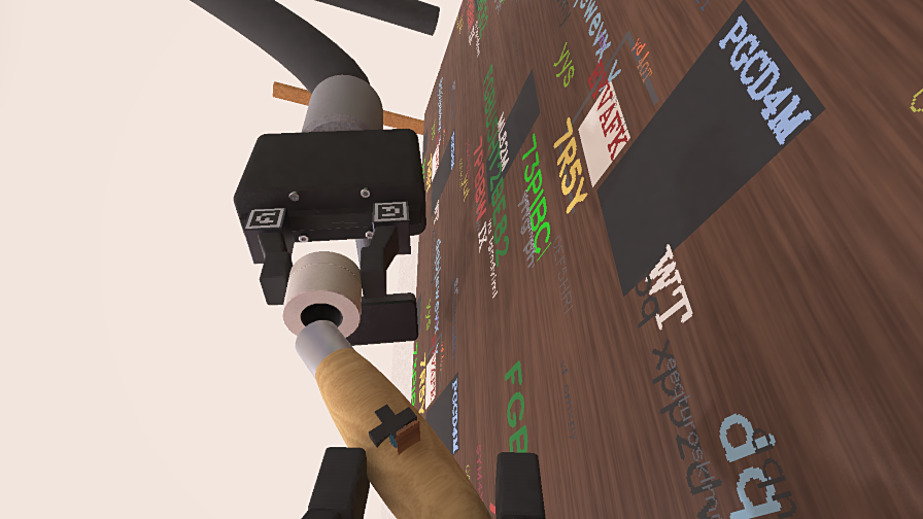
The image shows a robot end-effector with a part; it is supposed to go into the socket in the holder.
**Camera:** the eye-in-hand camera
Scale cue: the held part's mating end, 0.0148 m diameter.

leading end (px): (315, 337)
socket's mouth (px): (321, 317)
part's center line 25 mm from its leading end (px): (352, 387)
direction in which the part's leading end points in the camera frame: [-0.62, -0.51, 0.60]
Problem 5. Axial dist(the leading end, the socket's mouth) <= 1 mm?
no
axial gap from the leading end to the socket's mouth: 28 mm
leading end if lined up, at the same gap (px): (314, 374)
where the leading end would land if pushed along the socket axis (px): (322, 281)
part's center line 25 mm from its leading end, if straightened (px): (307, 401)
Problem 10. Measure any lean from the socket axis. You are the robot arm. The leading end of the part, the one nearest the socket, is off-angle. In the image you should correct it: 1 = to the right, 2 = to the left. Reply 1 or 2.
1
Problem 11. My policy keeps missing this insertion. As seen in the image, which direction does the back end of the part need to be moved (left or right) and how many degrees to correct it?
Left, 30 degrees
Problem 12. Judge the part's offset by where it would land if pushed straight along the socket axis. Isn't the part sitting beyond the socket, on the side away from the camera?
No
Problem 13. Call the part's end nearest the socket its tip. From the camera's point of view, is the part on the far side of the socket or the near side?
The near side
